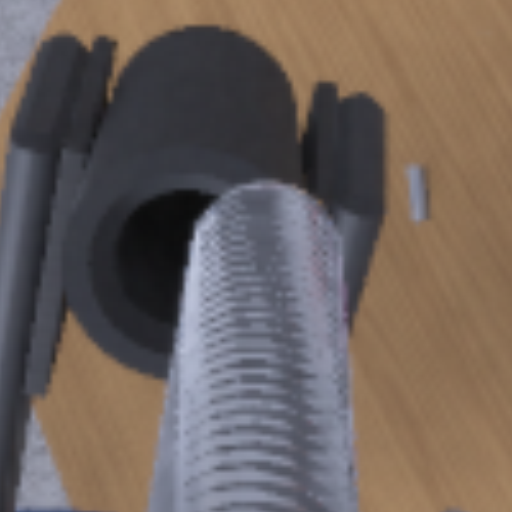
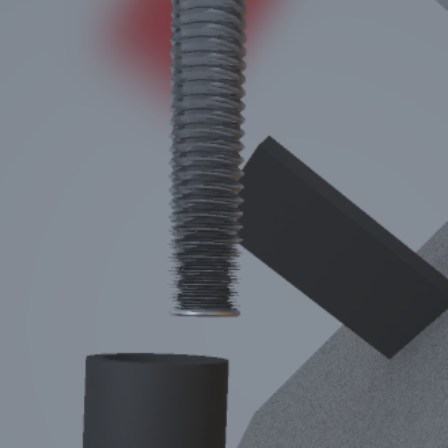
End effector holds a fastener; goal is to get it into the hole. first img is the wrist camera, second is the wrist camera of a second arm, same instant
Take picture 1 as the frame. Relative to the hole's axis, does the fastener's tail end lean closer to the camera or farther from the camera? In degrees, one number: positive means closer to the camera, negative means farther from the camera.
-1.4

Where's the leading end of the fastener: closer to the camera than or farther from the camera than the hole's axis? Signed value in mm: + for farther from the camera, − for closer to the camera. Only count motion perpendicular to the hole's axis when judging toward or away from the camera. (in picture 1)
-4.3

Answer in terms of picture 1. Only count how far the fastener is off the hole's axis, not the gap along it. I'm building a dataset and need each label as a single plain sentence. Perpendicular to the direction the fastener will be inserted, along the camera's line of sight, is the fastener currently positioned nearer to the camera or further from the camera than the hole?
It is positioned nearer to the camera.

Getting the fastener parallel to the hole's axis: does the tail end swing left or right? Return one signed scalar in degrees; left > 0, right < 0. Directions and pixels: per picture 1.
-1.3

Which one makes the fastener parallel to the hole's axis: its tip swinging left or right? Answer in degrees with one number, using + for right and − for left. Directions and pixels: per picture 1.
-1.3

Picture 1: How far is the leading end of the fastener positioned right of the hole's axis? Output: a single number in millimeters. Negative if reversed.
+6.5

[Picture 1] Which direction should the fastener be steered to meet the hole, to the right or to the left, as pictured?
It should be steered to the left.

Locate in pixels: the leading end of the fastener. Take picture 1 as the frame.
(266, 249)

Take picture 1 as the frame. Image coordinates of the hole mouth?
(185, 266)

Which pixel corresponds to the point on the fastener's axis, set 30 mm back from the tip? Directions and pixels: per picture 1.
(258, 420)

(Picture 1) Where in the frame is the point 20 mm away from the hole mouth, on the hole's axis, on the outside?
(174, 362)

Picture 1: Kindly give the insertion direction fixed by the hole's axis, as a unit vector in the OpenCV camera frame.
[0.00, -0.28, 0.96]

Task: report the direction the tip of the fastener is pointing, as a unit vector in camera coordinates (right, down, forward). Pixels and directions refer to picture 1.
[0.02, -0.30, 0.95]

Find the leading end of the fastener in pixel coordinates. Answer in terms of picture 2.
(204, 315)

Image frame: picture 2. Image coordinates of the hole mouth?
(159, 358)

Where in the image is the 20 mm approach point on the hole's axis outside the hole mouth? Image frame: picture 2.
(164, 225)

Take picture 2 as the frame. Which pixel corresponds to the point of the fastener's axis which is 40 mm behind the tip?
(208, 60)

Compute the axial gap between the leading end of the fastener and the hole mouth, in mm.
6.7 mm

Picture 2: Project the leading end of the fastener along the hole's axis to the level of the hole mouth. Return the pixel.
(202, 357)

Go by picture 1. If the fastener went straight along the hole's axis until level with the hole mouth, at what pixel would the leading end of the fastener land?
(266, 222)

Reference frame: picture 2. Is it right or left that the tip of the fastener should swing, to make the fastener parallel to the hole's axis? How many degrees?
Left, 1.3 degrees
